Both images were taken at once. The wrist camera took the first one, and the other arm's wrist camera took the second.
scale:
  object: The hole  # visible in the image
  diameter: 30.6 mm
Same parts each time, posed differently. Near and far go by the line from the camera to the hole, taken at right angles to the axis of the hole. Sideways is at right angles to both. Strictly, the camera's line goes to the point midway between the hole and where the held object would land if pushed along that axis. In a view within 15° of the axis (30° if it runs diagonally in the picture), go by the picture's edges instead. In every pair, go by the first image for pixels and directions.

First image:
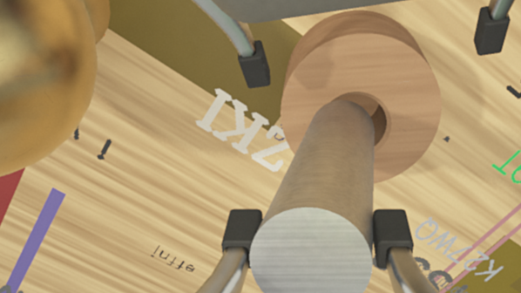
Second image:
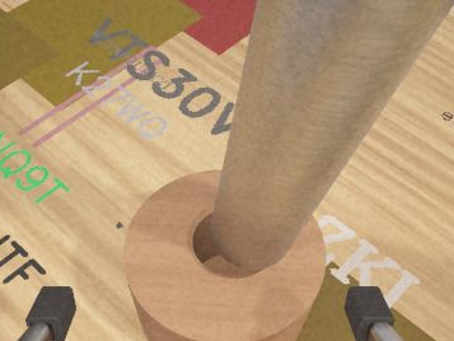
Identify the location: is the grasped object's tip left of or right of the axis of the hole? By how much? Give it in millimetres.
left, 7 mm
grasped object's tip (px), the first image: (341,132)
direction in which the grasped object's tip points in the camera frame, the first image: [0.10, -0.43, 0.90]

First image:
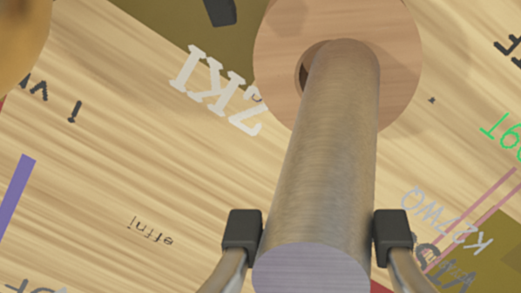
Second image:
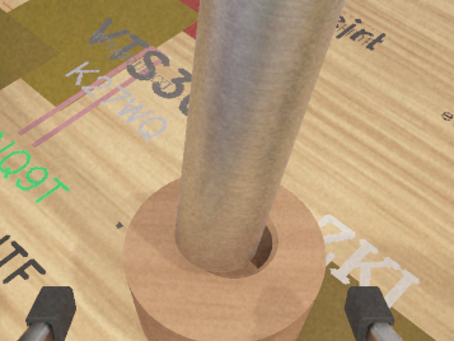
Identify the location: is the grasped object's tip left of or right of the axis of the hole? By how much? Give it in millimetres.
right, 6 mm
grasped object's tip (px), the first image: (345,72)
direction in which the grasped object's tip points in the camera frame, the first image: [0.11, -0.66, 0.74]

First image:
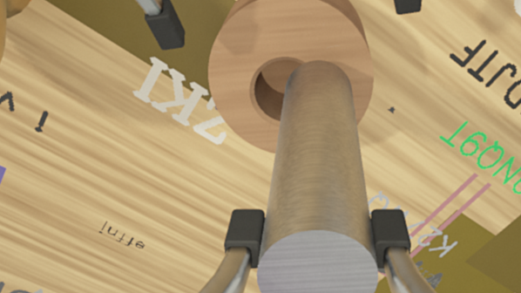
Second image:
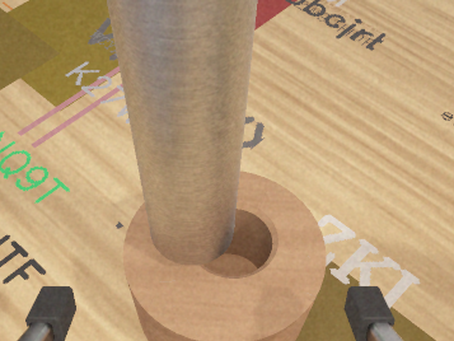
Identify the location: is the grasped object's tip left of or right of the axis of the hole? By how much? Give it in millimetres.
right, 15 mm
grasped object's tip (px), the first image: (318,93)
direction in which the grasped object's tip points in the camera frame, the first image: [0.00, -0.59, 0.81]

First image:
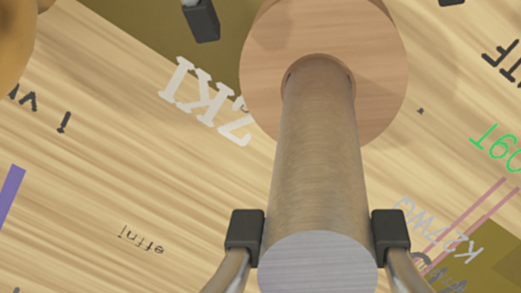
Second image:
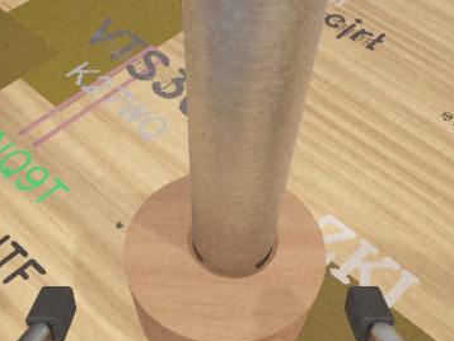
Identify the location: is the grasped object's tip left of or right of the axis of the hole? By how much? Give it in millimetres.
0 mm
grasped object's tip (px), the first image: (318,93)
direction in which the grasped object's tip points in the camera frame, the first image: [0.00, -0.59, 0.81]

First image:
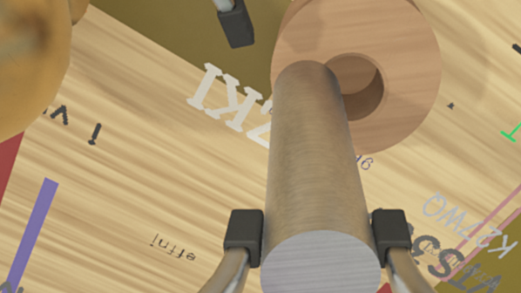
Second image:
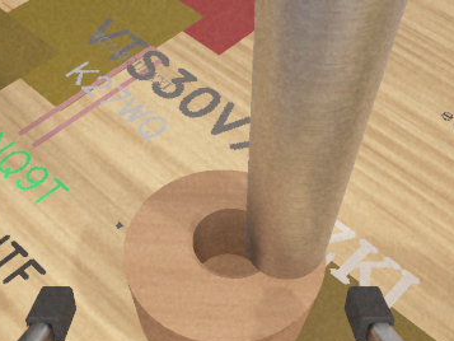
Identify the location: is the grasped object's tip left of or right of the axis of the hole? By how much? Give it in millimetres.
left, 20 mm
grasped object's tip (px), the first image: (306,93)
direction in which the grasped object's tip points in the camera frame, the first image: [-0.05, -0.59, 0.81]

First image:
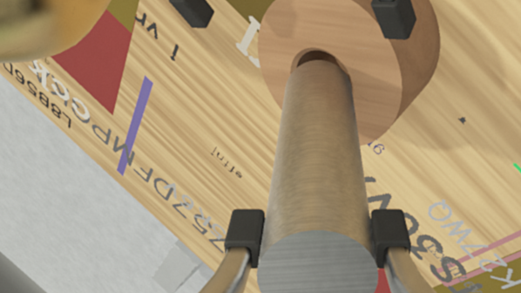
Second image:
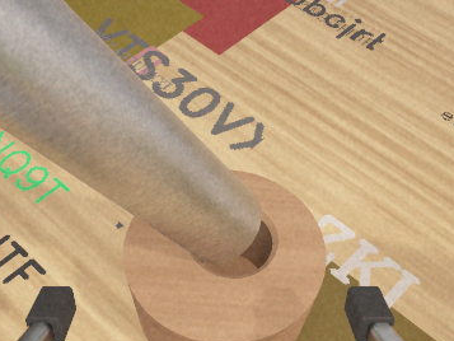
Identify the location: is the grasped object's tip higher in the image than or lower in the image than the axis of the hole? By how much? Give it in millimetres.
lower, 2 mm
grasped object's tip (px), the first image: (318,93)
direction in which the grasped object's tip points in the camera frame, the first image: [0.00, -0.59, 0.81]
